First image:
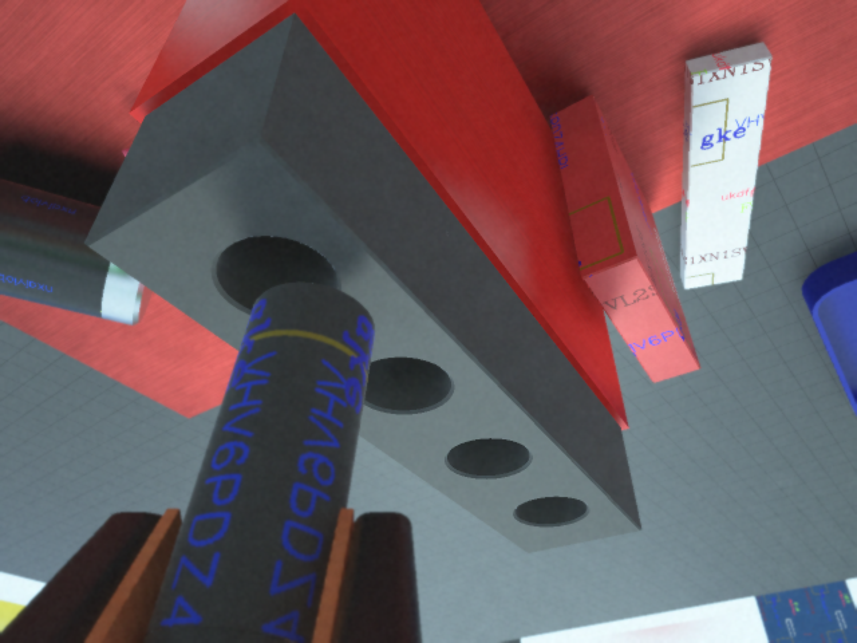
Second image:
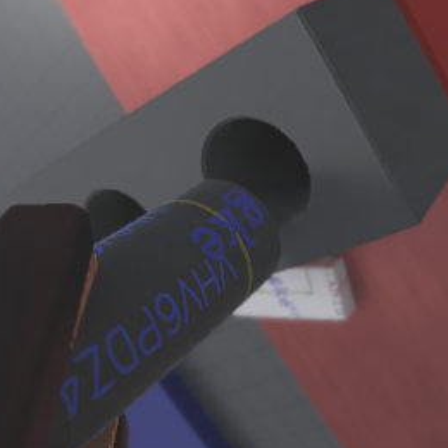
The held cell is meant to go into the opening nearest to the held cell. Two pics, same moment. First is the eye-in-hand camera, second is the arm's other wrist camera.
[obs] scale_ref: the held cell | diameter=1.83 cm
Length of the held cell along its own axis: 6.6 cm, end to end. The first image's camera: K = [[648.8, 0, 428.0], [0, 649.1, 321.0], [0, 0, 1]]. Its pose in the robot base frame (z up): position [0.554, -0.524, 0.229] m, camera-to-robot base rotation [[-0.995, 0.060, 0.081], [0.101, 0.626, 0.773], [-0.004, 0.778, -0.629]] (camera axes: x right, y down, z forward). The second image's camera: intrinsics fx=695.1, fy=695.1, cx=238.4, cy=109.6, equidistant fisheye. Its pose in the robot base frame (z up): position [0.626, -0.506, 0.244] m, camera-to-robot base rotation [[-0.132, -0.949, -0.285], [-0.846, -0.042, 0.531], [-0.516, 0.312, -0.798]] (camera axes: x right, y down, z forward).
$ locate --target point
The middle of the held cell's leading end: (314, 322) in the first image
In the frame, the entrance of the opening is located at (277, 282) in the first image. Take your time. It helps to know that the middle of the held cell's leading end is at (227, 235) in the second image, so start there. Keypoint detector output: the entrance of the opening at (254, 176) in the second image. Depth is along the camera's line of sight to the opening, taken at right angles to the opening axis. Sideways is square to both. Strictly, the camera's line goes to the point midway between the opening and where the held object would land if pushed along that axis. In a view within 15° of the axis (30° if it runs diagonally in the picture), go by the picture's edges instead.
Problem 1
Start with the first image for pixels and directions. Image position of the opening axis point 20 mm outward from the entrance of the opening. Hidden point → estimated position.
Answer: (255, 390)
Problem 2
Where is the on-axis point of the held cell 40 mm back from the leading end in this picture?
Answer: (247, 601)
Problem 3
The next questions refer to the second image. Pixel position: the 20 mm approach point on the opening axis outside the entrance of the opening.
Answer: (179, 234)
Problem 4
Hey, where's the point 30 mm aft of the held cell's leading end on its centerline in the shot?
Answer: (99, 331)
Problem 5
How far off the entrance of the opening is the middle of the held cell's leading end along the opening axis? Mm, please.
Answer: 7.6 mm
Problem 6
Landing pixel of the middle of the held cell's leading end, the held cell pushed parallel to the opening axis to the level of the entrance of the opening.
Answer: (253, 213)
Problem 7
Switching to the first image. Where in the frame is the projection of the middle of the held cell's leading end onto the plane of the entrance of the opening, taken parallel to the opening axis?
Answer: (320, 285)
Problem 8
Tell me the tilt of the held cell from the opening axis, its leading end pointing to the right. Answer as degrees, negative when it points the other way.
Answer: 4
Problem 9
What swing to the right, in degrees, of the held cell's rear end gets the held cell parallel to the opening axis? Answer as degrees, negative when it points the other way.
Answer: 4
